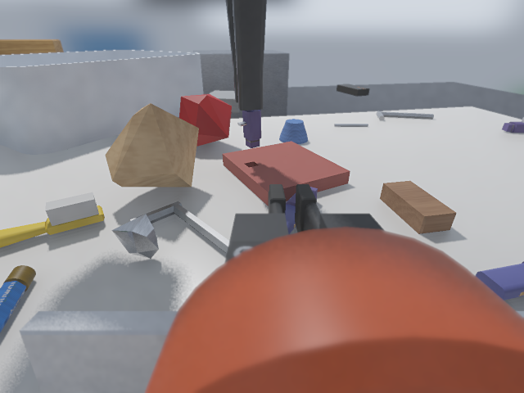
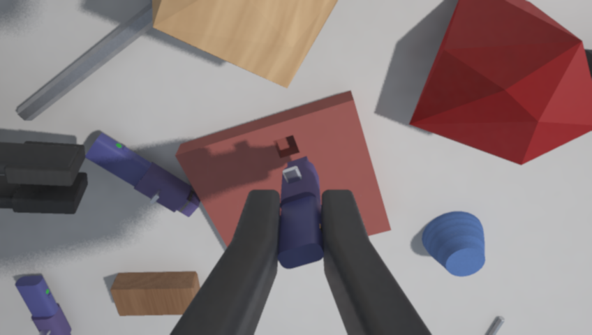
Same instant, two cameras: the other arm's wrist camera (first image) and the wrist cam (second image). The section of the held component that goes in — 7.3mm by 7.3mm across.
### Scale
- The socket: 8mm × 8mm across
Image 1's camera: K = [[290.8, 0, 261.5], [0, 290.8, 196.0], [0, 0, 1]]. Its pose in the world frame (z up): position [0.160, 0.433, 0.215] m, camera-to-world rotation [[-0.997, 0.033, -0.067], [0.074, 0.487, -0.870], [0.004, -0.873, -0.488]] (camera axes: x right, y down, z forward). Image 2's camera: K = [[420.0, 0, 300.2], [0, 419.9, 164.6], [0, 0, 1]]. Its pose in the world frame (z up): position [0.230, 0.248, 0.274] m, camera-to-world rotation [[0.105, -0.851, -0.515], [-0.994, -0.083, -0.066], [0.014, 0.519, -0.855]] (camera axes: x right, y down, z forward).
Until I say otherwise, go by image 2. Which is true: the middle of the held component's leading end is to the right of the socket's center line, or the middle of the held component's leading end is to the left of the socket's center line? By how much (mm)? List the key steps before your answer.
Tip at x=300, y=167, socket at x=286, y=146
Gap along the axis ≈ 11.6 mm
Pushed straight in, it lands at x=300, y=151
Its miss has a component of 13.7 px to the right
Scale that way ≈ 2.63 px/mm
Offset = 13.7 / 2.63 = 5.2 mm
Answer: 5.2 mm right

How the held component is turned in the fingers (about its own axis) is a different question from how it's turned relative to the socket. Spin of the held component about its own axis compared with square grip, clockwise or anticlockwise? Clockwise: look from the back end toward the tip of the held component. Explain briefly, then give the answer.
Across its tip, its midline runs from x=291, y=170 to x=310, y=163
Square in the fingers, that would run from x=290, y=167 to x=310, y=167
So it's rolled about 21° anticlockwise
Answer: Anticlockwise

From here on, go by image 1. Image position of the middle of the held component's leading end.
x=252, y=146

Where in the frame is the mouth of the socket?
x=251, y=164

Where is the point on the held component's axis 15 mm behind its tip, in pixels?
x=252, y=124

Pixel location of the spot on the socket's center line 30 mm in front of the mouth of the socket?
x=250, y=121

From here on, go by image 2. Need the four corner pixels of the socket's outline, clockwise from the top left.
x=273, y=141, x=293, y=134, x=299, y=152, x=280, y=158

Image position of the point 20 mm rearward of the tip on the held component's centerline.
x=300, y=198

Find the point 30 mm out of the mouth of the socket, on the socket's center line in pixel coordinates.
x=285, y=192

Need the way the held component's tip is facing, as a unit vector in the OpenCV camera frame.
[0.00, -0.50, 0.87]

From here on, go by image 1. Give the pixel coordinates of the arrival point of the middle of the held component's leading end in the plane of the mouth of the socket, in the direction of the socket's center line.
x=253, y=161

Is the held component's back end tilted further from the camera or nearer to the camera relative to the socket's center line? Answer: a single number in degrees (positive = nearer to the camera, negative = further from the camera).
1
